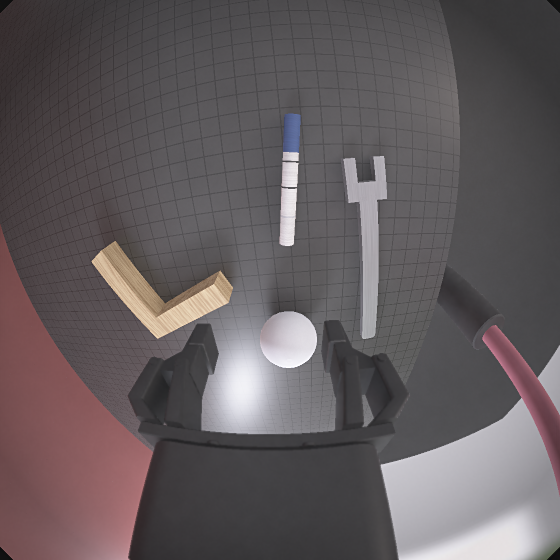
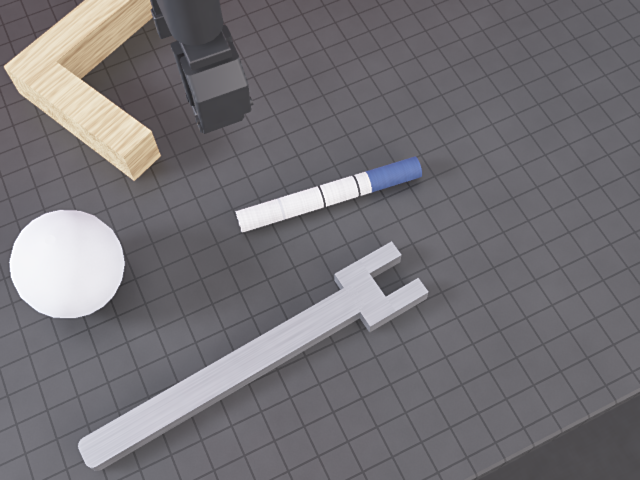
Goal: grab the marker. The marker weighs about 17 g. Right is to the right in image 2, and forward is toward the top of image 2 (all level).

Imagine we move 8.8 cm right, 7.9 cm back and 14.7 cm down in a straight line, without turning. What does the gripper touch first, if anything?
Nothing
